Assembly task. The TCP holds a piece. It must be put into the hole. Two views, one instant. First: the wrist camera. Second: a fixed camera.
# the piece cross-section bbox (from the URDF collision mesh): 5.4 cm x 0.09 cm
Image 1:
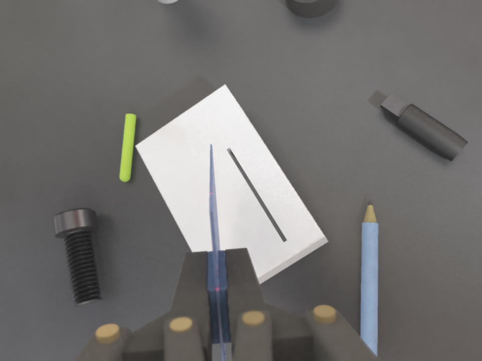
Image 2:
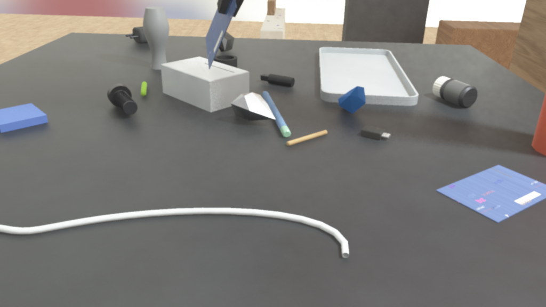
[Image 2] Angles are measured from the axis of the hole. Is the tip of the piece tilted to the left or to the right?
The tip is tilted to the left.

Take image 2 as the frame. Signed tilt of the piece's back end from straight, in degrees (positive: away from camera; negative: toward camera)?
-26.4°

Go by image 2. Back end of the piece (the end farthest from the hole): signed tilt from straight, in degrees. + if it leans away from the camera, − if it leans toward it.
-26.4°

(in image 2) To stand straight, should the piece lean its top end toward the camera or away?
away

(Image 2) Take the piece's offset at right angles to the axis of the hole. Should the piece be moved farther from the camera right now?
Yes

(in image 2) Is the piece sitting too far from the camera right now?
No

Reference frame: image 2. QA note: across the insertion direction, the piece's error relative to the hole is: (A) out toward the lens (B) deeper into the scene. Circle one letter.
A

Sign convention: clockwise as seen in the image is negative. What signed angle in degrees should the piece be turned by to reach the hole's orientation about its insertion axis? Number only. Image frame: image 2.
30.1

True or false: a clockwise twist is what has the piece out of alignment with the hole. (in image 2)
True

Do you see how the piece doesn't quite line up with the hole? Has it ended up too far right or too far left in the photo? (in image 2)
It's ended up too far left.

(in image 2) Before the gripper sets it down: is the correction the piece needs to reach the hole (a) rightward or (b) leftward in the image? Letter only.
a
